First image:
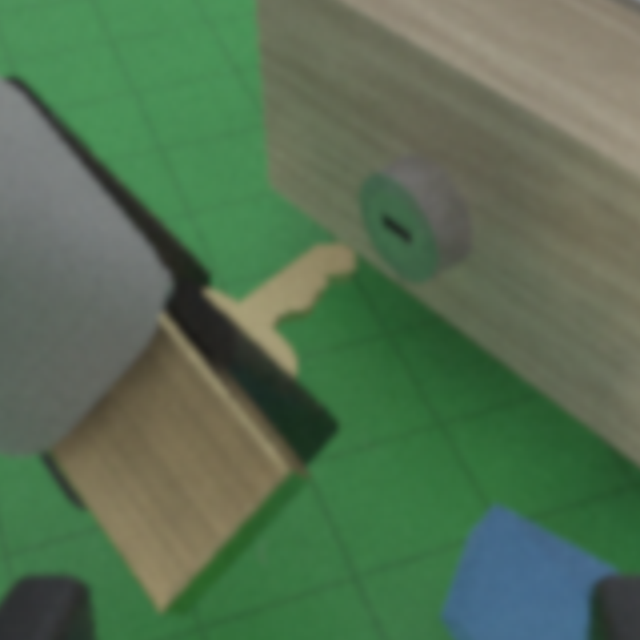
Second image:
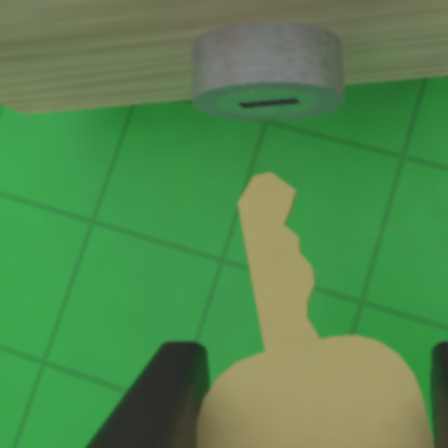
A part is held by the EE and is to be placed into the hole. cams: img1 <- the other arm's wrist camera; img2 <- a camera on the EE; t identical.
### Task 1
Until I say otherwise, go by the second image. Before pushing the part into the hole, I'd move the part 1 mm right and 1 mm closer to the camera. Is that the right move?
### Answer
No. Tilt the part's tail end 10° left and 3° farther from the camera, pivoting on its tip. Roll it 10° counterclockwise, as seen from its tail end. Then make that move, and guide it straight in.
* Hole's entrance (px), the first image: [397, 229]
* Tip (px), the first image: [347, 253]
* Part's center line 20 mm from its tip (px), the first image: [263, 317]
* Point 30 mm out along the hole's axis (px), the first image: [251, 308]
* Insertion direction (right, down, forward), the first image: [0.75, -0.40, 0.53]
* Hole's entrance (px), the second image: [269, 102]
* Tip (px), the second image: [263, 176]
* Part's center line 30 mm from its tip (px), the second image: [309, 410]
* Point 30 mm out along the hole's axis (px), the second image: [274, 334]
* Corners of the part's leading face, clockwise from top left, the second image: [253, 176], [271, 172], [273, 176], [256, 180]
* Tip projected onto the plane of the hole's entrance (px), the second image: [262, 104]
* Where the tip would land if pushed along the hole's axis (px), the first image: [392, 229]
